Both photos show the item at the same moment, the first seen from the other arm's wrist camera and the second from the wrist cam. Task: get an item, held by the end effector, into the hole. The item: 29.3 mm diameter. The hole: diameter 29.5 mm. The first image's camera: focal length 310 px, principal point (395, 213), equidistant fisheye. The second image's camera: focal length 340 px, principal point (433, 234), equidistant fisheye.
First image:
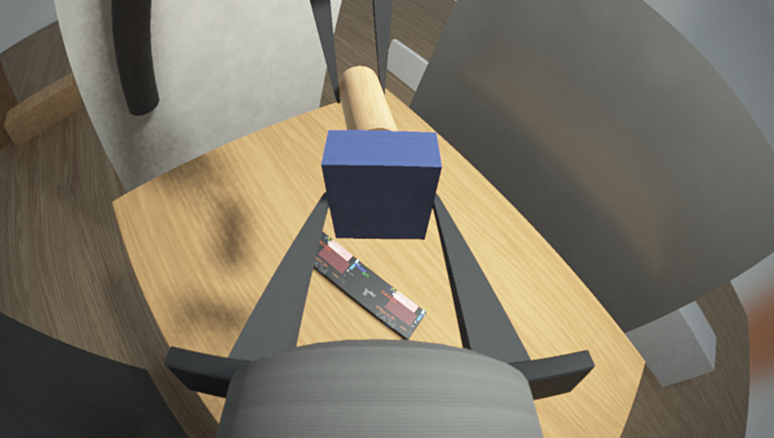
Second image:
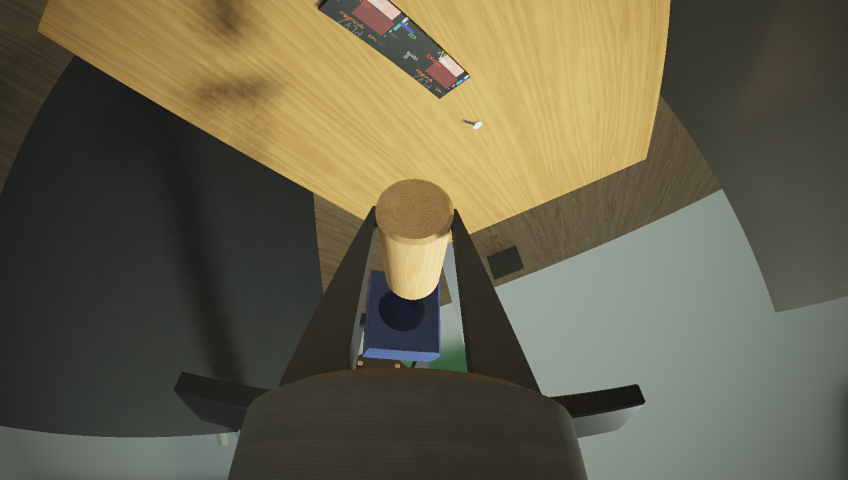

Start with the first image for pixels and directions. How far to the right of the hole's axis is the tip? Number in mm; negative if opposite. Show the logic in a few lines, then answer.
Tip at (375, 144), hole at (376, 173)
Gap along the axis ≈ 31.8 mm
Pushed straight in, it lands at (373, 185)
Its miss has a component of 2.3 px to the left
Scale that way ≈ 2.0 px/mm
Offset = 2.3 / 2.0 = 1.2 mm
=> -1.2
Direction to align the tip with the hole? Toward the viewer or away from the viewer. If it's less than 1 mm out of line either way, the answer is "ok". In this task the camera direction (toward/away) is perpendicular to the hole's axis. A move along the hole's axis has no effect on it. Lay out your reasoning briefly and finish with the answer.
The first image: tip at (375, 144), hole at (376, 173)
The second image: tip at (412, 274), hole at (402, 308)
Let g be the gap along the axis, d the offset away from the first image's camera, and s the offset to the right in the first image
s ≈ -1.2 mm
In the first image it looks 16.9 mm out along the axis: 0.73 g - 0.69 d = 16.9
In the second image it looks 18.3 mm out along the axis: 0.37 g + 0.78 d + 0.5 s = 18.3
Solving: g = 31.8 mm, d = 9.1 mm
=> toward
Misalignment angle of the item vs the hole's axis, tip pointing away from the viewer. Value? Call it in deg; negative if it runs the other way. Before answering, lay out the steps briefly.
Tip at (375, 144)
50 mm back along its center line: (361, 95)
If it were straight, that would be at (377, 98)
The difference has a component of 2.8 px toward the viewer
At about 1.19 px/mm, that's 2.8 / 1.19 = 2.4 mm
Its back end leans asin(2.4 / 50) = 3° that way, so its tip points away from the viewer
=> 3
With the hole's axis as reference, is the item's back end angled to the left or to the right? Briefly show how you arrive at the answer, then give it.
Tip at (375, 144)
50 mm back along its center line: (361, 95)
If it were straight, that would be at (377, 98)
The difference has a component of 16.3 px to the left
At about 1.44 px/mm, that's 16.3 / 1.44 = 11.3 mm
Its back end leans asin(11.3 / 50) = 13° that way, so its tip points to the right
=> left
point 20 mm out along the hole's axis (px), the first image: (377, 146)
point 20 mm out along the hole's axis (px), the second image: (409, 297)
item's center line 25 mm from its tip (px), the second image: (412, 256)
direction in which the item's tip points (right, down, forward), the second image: [-0.07, 0.47, 0.88]
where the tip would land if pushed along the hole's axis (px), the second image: (400, 294)
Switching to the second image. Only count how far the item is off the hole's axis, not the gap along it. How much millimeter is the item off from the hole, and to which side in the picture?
1.5 mm to the left
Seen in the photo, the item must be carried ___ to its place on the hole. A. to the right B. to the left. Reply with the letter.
A
